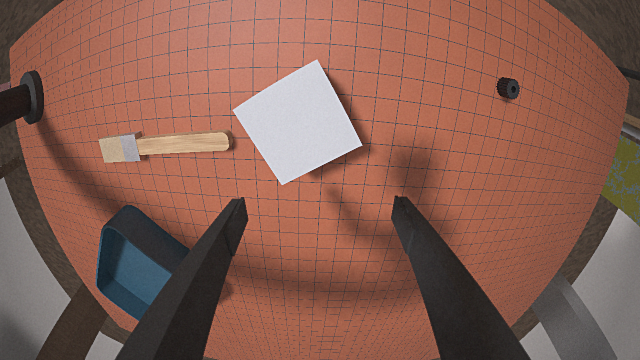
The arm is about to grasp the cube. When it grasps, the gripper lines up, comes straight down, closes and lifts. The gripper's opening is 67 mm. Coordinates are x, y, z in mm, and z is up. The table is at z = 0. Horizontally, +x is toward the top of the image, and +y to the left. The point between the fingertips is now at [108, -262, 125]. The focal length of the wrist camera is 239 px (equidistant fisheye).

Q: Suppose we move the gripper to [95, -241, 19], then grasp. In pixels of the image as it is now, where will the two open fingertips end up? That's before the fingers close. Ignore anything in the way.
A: [257, 153] and [333, 152]

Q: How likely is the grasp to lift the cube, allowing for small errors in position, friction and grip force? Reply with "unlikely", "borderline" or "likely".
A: unlikely
